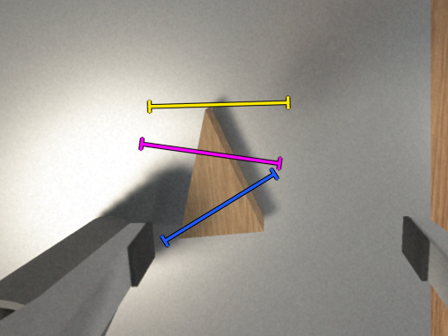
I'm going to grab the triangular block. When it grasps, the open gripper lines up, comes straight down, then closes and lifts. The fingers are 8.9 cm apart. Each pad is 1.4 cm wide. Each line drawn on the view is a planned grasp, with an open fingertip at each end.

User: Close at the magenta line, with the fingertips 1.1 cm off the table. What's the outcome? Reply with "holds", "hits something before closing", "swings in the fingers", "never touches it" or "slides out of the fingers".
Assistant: holds
